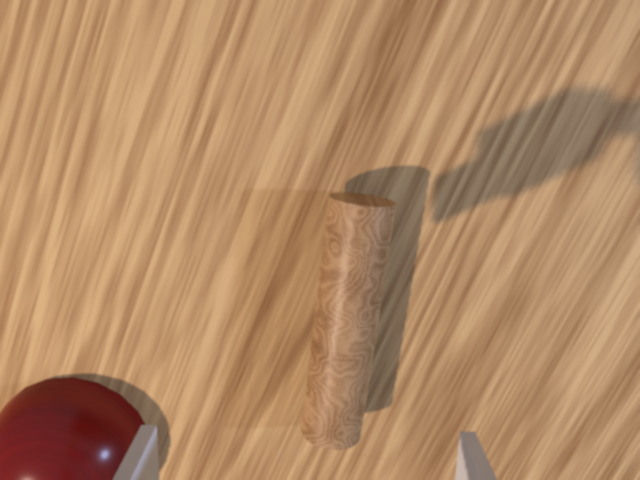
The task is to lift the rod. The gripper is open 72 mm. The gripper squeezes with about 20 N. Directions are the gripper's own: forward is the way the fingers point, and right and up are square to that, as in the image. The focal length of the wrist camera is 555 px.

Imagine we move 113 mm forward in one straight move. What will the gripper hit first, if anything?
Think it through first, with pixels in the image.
Path of the gripper's tip: (308, 455) to (312, 292)
Height above the table: 101 mm to -12 mm
After 101 mm, a finger hits the table at (405, 288).
Answer: The table
